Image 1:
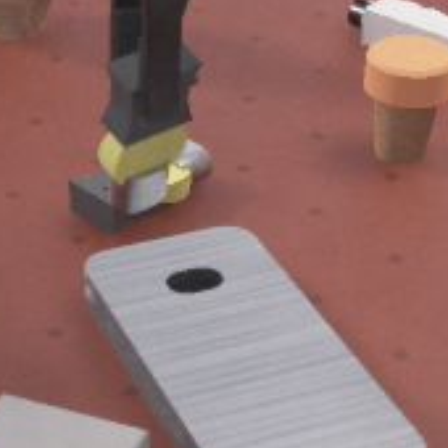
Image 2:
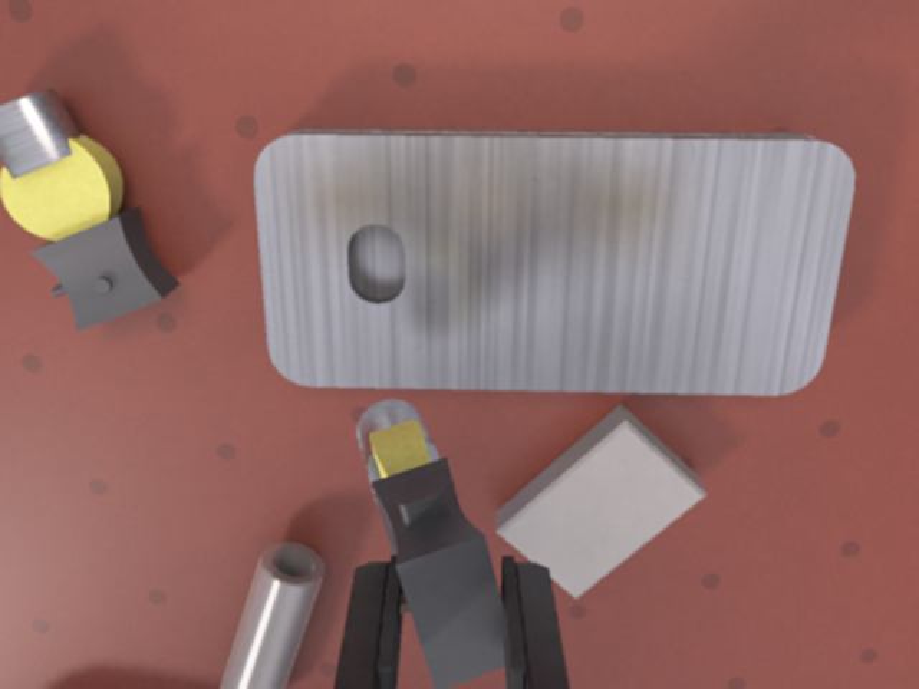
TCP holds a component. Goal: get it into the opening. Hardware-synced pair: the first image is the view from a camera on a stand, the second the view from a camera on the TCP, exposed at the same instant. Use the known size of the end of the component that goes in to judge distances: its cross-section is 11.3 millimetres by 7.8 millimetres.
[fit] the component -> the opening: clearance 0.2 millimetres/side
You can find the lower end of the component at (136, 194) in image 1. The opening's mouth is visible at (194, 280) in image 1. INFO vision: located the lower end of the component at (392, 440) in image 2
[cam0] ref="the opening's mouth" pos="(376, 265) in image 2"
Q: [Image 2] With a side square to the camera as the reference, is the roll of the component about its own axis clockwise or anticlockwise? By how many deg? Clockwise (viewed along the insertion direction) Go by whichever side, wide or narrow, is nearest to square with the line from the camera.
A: 4° clockwise
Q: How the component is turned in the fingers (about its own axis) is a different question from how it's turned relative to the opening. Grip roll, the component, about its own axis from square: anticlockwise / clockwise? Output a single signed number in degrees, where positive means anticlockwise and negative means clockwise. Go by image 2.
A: 13
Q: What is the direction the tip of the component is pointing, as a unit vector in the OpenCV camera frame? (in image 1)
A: [-0.09, 0.58, 0.81]
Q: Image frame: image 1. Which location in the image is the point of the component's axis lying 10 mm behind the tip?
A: (141, 155)
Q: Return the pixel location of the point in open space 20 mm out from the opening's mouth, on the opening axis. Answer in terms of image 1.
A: (197, 192)
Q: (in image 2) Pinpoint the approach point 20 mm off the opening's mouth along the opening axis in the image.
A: (355, 311)
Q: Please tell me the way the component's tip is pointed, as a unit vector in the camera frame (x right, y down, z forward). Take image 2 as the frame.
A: [-0.25, -0.37, 0.90]
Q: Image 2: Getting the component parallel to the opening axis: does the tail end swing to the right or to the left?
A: left
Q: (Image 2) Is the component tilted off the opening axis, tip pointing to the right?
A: no
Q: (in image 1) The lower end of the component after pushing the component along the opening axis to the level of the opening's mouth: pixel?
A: (136, 308)
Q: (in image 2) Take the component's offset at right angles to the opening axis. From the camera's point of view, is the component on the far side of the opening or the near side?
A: The far side
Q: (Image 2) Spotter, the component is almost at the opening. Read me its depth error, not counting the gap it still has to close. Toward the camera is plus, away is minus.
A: -12.0 mm
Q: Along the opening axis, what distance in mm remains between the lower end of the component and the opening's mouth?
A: 25.2 mm
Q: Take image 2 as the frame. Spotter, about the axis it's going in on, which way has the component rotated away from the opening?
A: Counterclockwise
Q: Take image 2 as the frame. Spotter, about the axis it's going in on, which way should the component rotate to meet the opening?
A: Clockwise
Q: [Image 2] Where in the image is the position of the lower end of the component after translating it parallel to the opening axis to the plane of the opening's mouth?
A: (411, 358)
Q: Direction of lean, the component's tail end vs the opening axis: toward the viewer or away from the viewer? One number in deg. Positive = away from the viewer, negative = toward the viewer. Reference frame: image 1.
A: -15
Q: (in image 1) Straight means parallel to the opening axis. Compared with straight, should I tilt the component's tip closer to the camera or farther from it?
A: Closer to the camera.
